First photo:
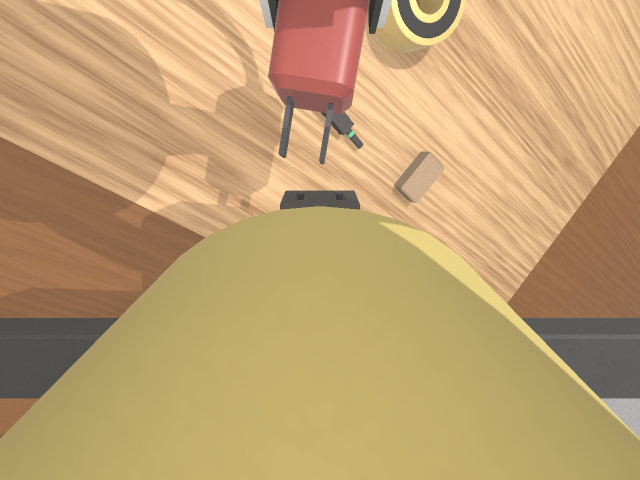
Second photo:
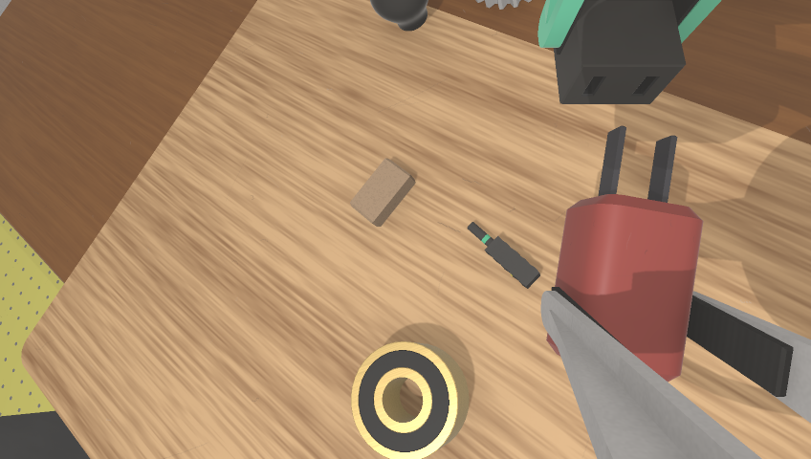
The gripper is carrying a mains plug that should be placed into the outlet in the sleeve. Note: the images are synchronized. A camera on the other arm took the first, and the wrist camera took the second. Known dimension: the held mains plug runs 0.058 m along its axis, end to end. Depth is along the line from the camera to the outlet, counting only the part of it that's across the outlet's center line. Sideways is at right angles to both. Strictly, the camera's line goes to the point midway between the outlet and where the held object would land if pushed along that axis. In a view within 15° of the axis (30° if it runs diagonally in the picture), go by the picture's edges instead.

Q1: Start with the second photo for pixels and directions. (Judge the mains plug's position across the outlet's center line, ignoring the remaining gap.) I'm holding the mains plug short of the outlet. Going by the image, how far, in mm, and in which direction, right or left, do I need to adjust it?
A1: 3.2 mm, left
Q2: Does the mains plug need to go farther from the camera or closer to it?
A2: Closer to the camera, by 6.0 mm.
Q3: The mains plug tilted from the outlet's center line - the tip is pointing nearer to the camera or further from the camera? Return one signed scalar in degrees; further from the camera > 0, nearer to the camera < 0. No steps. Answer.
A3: -9
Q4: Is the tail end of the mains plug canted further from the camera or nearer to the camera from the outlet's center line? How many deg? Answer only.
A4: further, 9 deg
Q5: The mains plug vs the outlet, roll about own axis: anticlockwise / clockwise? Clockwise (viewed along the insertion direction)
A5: clockwise
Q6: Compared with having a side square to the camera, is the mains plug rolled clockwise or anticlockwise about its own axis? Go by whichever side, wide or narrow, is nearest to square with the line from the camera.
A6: clockwise
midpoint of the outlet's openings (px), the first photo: (320, 196)
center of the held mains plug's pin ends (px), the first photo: (301, 160)
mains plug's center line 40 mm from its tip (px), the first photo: (323, 27)
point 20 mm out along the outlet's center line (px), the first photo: (320, 130)
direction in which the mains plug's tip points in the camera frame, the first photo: [-0.17, 0.98, 0.12]
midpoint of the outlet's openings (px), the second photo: (619, 86)
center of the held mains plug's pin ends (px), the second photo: (642, 133)
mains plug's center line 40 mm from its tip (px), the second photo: (617, 293)
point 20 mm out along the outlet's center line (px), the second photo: (631, 160)
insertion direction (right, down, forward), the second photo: [0.00, -0.95, 0.30]
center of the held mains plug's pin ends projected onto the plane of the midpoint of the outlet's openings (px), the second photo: (635, 95)
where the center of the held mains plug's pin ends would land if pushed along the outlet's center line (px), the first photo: (302, 193)
